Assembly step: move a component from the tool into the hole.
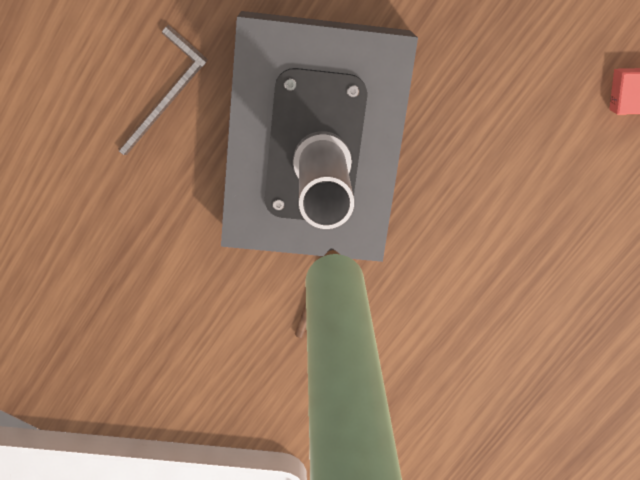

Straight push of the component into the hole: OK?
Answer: Yes. It's lined up and straight, so guide it straight in.

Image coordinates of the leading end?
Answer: [331, 250]

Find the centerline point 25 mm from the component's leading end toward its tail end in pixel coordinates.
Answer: [335, 291]

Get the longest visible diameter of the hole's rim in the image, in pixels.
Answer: 47

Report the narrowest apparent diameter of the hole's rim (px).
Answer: 44

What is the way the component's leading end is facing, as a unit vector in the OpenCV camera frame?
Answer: [-0.03, -0.38, 0.92]

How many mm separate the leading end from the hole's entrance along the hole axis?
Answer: 38.3 mm

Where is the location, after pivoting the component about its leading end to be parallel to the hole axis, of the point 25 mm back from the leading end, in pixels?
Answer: [335, 291]

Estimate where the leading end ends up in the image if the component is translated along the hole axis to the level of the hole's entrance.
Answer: [326, 203]

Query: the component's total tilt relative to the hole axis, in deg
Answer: 0
